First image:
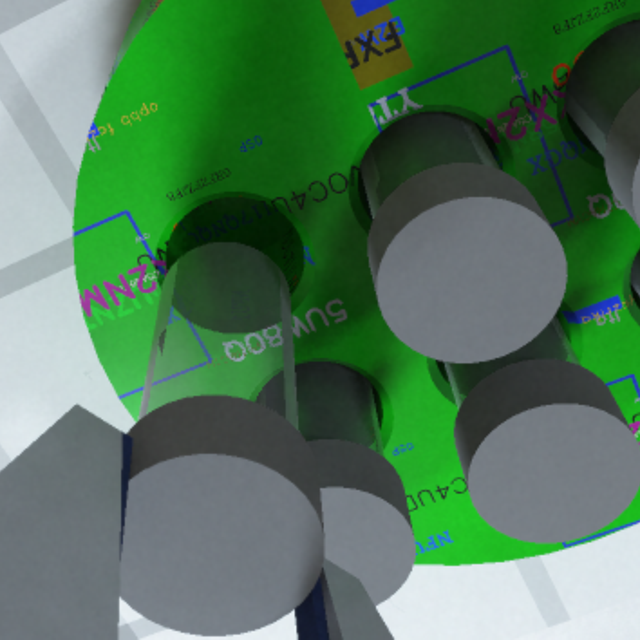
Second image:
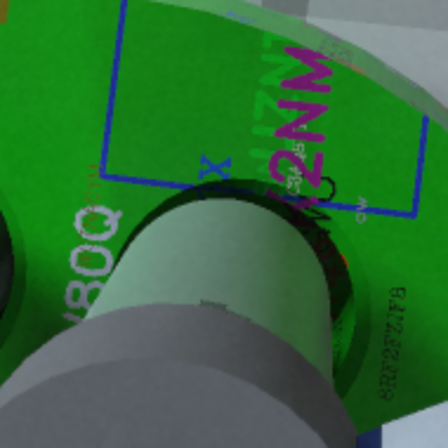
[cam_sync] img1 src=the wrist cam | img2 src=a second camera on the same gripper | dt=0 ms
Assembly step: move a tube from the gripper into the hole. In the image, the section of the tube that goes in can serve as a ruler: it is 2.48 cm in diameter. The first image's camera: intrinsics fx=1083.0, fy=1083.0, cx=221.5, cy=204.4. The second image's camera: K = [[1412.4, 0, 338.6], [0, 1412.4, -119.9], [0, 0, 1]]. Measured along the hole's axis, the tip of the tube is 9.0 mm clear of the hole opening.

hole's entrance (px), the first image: (235, 264)
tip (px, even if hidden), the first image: (225, 298)
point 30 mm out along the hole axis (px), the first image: (233, 345)
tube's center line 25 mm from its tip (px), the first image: (221, 366)
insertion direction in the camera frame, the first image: [0.02, -0.42, 0.91]
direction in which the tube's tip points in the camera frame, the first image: [0.03, -0.38, 0.92]
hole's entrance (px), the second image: (237, 313)
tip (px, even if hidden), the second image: (219, 308)
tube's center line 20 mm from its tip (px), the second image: (206, 360)
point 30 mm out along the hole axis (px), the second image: (209, 391)
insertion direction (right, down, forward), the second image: [0.02, 0.06, 1.00]
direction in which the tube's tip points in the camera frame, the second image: [-0.02, 0.05, 1.00]
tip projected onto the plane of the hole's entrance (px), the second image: (227, 289)
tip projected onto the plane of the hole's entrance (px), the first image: (226, 276)
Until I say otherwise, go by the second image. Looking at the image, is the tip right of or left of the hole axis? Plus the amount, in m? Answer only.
0.001 m left
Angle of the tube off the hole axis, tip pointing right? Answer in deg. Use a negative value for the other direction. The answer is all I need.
-2
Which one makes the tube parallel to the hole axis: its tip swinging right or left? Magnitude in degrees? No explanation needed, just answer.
2 degrees right
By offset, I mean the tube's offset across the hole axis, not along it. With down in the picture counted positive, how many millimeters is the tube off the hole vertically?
-3 mm
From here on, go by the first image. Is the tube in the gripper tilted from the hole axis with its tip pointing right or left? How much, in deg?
1 degree right
